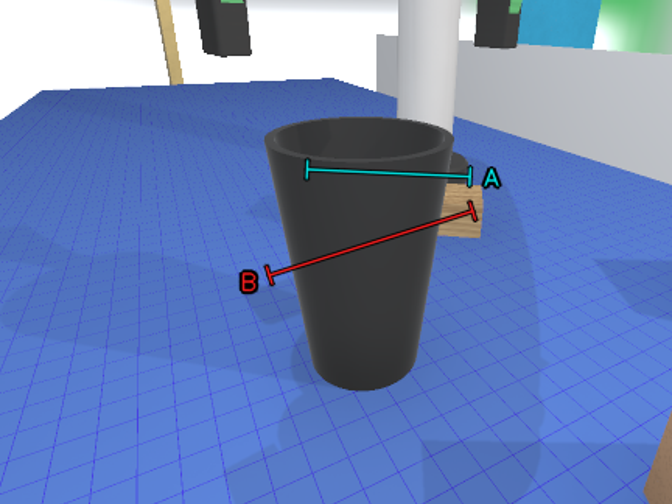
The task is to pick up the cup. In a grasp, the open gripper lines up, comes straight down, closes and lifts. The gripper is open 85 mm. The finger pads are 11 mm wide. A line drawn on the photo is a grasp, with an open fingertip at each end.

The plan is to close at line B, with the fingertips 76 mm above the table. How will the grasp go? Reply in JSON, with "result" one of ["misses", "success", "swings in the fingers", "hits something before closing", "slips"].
{"result": "slips"}
